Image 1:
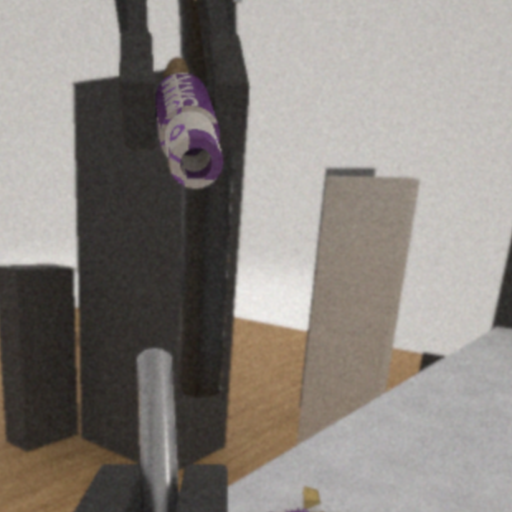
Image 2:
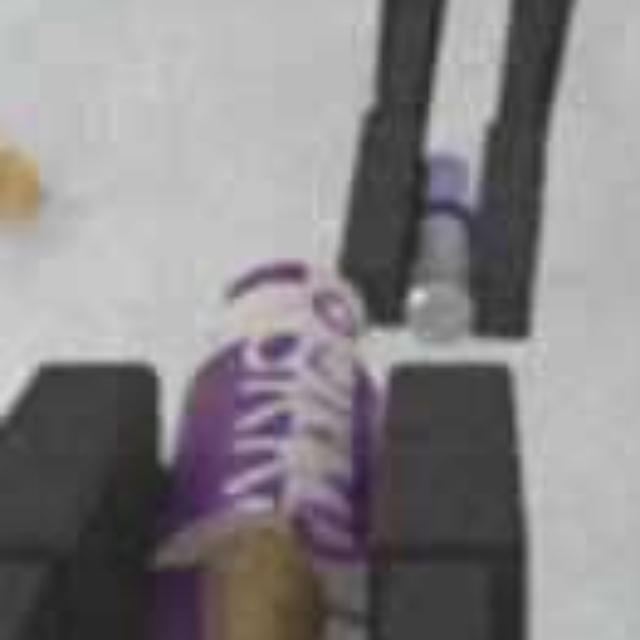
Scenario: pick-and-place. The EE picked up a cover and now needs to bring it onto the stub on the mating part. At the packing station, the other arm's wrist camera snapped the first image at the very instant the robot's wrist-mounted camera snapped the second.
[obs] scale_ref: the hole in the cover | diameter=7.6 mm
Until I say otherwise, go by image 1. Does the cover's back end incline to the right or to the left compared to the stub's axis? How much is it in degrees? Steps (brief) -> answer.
Leading end at (196, 163)
30 mm back along its center line: (183, 108)
If it were straight, that would be at (188, 70)
The difference has a component of 6.3 px to the left
At about 3.88 px/mm, that's 6.3 / 3.88 = 1.6 mm
Its back end leans asin(1.6 / 30) = 3° that way, so its leading end points to the right
=> Left, 3°
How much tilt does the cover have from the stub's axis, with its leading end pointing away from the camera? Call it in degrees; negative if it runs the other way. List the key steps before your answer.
Leading end at (196, 163)
30 mm back along its center line: (183, 108)
If it were straight, that would be at (188, 70)
The difference has a component of 33.3 px further from the camera
At about 3.42 px/mm, that's 33.3 / 3.42 = 9.7 mm
Its back end leans asin(9.7 / 30) = 19° that way, so its leading end points nearer to the camera
=> -19
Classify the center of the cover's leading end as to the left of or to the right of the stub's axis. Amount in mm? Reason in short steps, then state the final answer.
Leading end at (196, 163), stub at (154, 354)
Gap along the axis ≈ 44.1 mm
Pushed straight on, it lands at (211, 335)
Its miss has a component of 58.0 px to the right
Scale that way ≈ 4.88 px/mm
Offset = 58.0 / 4.88 = 11.9 mm
=> Right, 11.9 mm
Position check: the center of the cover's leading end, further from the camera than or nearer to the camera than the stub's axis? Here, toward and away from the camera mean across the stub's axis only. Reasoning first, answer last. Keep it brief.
Leading end at (196, 163), stub at (154, 354)
Gap along the axis ≈ 44.1 mm
Pushed straight on, it lands at (211, 335)
Its miss has a component of 15.7 px nearer to the camera
Scale that way ≈ 2.11 px/mm
Offset = 15.7 / 2.11 = 7.4 mm
=> Nearer
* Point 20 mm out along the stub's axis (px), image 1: (150, 273)
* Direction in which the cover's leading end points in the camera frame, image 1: [0.15, 0.76, -0.64]
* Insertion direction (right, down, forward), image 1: [0.09, 0.93, -0.36]
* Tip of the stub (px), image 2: (439, 317)
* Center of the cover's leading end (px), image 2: (291, 327)
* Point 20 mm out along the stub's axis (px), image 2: (437, 357)
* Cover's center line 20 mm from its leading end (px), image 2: (276, 476)
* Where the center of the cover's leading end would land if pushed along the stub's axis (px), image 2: (332, 246)
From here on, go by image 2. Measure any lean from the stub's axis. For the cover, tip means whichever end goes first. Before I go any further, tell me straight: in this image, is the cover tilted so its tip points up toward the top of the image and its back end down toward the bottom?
Yes
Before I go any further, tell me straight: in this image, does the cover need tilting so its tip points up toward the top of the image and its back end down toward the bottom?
No
